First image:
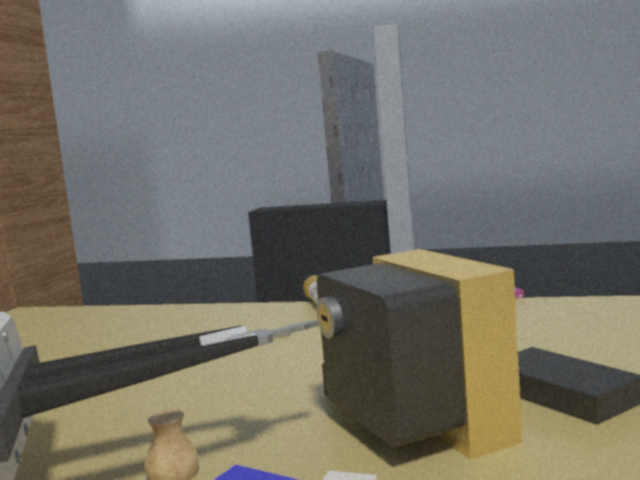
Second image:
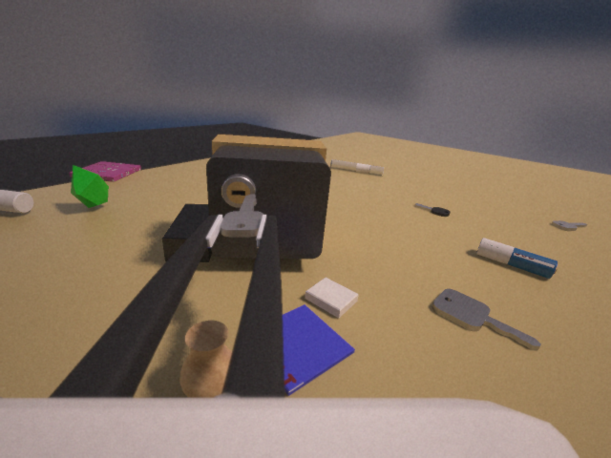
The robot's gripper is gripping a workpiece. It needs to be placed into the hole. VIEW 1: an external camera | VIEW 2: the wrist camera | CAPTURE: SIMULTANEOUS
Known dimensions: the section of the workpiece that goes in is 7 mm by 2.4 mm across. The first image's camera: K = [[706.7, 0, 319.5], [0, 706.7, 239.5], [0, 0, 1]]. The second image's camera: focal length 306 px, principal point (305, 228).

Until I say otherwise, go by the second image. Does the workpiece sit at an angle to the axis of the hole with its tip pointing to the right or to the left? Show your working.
Tip at (253, 196)
30 mm back along its center line: (243, 222)
If it were straight, that would be at (249, 218)
The difference has a component of 5.5 px to the left
At about 2.25 px/mm, that's 5.5 / 2.25 = 2.4 mm
Its rear end leans asin(2.4 / 30) = 5° that way, so its tip points to the right
So: Right

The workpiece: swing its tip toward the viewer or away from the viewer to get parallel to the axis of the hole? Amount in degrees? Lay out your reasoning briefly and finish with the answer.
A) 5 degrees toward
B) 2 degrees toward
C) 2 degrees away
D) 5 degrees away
Tip at (253, 196)
30 mm back along its center line: (243, 222)
If it were straight, that would be at (249, 218)
The difference has a component of 4.9 px away from the viewer
At about 2.0 px/mm, that's 4.9 / 2.0 = 2.4 mm
Its rear end leans asin(2.4 / 30) = 5° that way, so its tip points toward the viewer
So: D

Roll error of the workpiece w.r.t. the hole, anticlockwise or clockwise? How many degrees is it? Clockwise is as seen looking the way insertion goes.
Anticlockwise, 5 degrees

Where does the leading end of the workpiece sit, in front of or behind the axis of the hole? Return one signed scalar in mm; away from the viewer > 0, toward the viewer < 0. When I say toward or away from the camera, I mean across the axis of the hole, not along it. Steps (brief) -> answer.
The second image: tip at (253, 196), hole at (238, 192)
The first image: tip at (317, 322), hole at (324, 318)
Let g be the gap along the axis, d the offset away from the second image's camera, and s the offset to the right in the second image
s ≈ 8.2 mm
In the second image it looks -0.6 mm out along the axis: 0.35 g + 0.94 d - 0.06 s = -0.6
In the first image it looks 3.4 mm out along the axis: 0.93 g + 0.18 d - 0.33 s = 3.4
Solving: g = 7.1 mm, d = -2.8 mm
So: -2.8

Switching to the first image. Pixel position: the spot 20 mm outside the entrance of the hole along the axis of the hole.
(283, 326)

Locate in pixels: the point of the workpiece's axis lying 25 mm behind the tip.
(263, 336)

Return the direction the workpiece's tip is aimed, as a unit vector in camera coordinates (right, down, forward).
[0.94, -0.20, 0.29]

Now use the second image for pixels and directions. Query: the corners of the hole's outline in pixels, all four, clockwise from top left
(231, 190), (245, 190), (245, 195), (231, 194)

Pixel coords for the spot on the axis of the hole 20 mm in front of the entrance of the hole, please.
(234, 206)

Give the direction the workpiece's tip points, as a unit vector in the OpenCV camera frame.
[0.00, -0.49, 0.87]

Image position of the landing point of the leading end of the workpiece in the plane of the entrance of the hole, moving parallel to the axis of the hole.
(253, 191)

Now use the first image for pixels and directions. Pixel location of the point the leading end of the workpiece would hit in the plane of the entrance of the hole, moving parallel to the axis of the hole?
(332, 319)
